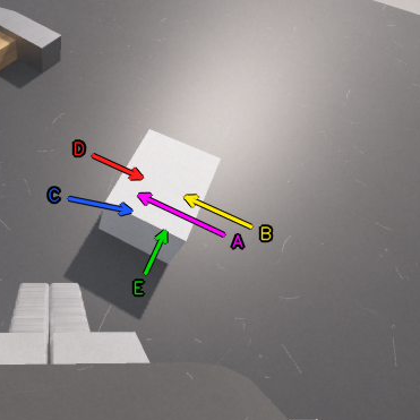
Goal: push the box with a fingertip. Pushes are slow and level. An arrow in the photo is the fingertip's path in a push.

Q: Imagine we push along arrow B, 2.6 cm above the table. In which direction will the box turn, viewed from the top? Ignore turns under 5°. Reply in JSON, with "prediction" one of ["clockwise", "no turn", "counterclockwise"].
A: {"prediction": "no turn"}
